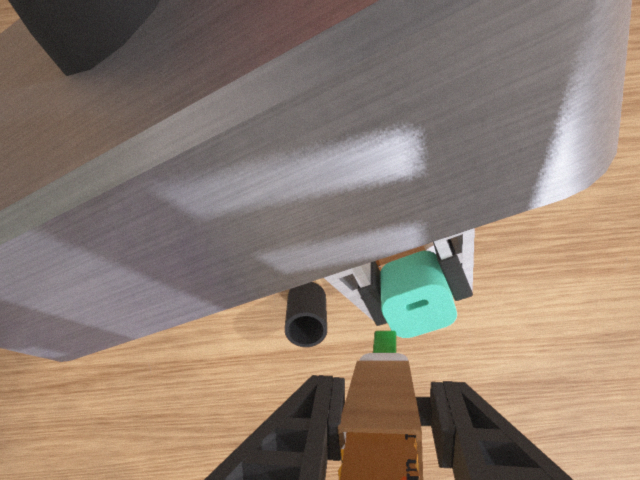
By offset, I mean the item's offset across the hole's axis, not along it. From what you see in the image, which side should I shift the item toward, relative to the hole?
The right
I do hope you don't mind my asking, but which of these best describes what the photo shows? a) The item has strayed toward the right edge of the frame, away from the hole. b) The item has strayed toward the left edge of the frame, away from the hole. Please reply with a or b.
b
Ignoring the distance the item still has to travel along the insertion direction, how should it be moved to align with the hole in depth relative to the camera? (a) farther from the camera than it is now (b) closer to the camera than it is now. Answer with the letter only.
b
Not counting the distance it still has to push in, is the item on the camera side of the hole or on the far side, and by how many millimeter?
On the far side, 1 mm.
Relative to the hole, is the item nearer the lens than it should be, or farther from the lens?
Farther
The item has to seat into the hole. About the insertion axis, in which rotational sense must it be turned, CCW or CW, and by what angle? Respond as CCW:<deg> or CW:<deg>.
CCW:19.7
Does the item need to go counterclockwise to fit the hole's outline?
Yes
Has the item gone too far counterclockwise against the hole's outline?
No
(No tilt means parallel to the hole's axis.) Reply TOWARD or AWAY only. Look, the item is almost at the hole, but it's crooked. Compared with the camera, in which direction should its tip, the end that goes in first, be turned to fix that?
TOWARD
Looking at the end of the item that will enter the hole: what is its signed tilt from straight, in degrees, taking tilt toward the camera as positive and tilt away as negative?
-11.8°
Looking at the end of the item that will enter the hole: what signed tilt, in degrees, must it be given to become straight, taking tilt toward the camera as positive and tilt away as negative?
11.8°
